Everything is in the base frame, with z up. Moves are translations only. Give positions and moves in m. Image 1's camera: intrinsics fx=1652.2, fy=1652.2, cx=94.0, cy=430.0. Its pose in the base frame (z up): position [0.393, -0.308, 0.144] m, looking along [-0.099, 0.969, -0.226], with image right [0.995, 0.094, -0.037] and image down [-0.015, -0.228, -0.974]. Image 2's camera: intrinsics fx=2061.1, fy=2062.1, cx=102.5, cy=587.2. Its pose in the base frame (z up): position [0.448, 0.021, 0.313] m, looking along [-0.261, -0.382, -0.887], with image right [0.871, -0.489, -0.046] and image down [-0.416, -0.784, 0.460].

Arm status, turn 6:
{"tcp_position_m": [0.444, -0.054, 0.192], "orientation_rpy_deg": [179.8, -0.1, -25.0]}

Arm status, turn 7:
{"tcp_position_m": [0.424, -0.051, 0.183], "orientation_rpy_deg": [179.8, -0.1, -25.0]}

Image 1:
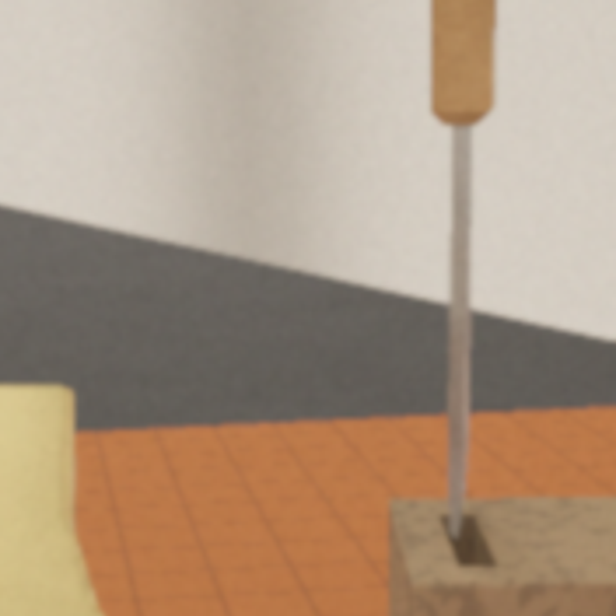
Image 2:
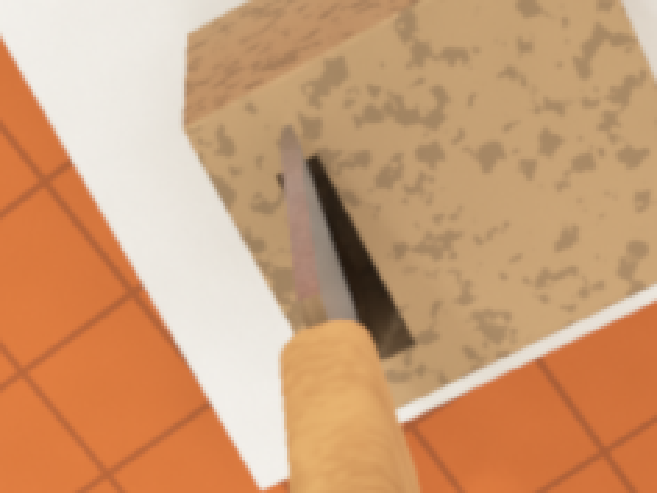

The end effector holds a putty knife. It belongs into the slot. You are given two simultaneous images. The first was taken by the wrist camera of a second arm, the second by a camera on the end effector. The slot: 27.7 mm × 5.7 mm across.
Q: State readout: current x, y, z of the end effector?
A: [0.424, -0.051, 0.183]

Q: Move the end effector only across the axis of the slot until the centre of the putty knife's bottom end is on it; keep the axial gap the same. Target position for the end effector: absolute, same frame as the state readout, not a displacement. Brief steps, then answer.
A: Now at [0.424, -0.051, 0.183]
Move by [0.001, -0.007, 0.000]
x: 0.424 + 0.001 = 0.425
y: -0.051 - 0.007 = -0.058
z: 0.183 + 0.000 = 0.183
Answer: [0.425, -0.058, 0.183]

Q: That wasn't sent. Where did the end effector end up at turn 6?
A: [0.444, -0.054, 0.192]
